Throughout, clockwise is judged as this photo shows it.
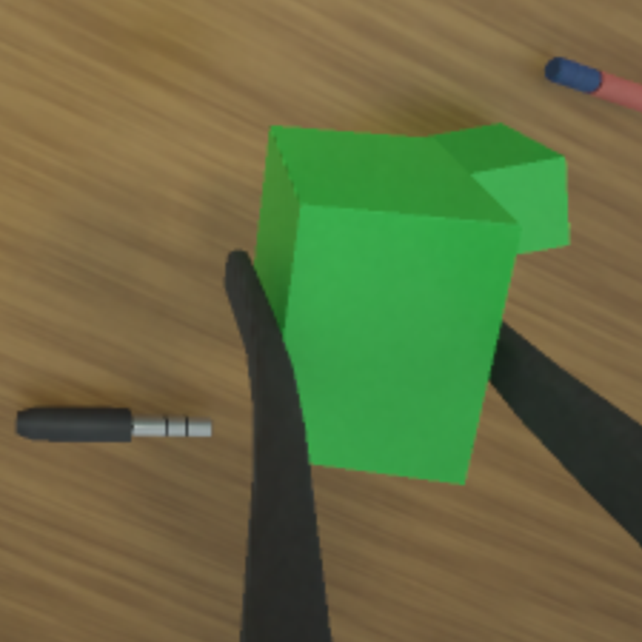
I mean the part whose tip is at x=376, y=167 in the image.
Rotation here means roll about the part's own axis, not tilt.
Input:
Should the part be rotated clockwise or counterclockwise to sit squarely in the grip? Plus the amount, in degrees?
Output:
counterclockwise, 8°
